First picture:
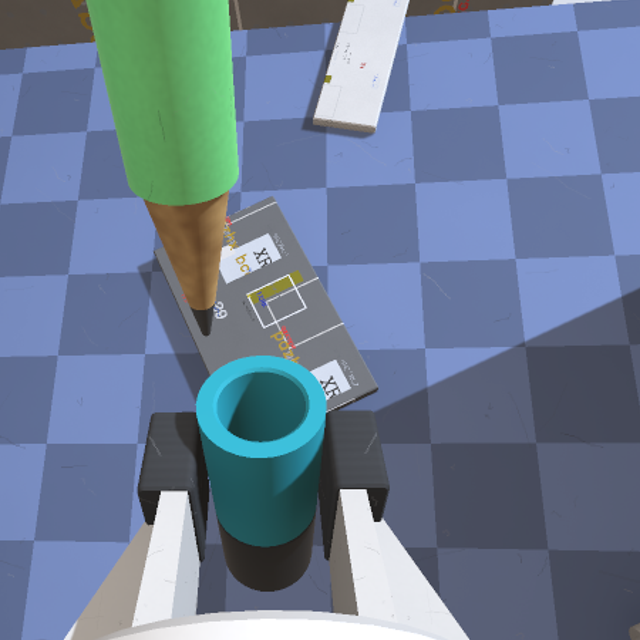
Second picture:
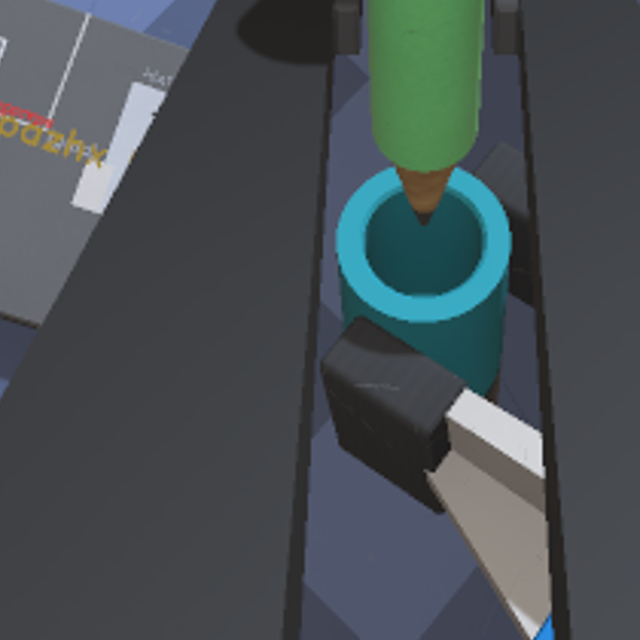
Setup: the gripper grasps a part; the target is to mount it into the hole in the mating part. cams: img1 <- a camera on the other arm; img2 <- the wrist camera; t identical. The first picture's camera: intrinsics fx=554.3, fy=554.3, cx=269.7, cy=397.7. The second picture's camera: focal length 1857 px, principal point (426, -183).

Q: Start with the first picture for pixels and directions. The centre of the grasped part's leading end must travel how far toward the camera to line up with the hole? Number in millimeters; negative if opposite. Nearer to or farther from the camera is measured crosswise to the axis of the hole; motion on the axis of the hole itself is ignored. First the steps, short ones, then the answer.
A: The first picture: leading end at (206, 333), hole at (261, 403)
The second picture: leading end at (423, 221), hole at (423, 239)
Let g be the gap along the axis, d the offset away from the first picture's camera, and s the offset to the right in the first picture
s ≈ -7.9 mm
In the first picture it looks 10.7 mm out along the axis: 0.62 g + 0.78 d + 0.05 s = 10.7
In the second picture it looks 0.1 mm across the axis (right is positive): -0.86 d + 0.52 s = 0.1
Solving: g = 24.1 mm, d = -4.9 mm
=> -4.9
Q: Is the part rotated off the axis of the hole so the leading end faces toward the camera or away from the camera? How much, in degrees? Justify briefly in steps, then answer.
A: If it were straight, the part would be seen about 46° from end-on
It's seen about 46° from end-on
Its tail end leans 46 - 46 = 0°
=> 0°
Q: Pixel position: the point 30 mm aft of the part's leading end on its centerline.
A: (177, 130)
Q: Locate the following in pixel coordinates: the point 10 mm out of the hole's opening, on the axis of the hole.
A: (259, 367)
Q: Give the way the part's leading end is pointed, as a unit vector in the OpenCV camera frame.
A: [0.01, 0.63, 0.78]
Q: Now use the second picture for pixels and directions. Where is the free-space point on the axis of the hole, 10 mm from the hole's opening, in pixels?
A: (423, 206)
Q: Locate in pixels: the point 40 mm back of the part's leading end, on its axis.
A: (425, 56)
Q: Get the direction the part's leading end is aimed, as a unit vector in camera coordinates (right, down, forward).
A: [-0.01, 0.63, 0.78]
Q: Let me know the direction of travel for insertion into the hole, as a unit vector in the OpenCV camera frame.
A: [0.00, 0.63, 0.78]
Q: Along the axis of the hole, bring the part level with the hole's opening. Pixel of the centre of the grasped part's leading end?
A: (424, 301)
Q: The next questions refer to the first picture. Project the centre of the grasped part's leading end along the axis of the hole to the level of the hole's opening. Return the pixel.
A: (220, 428)
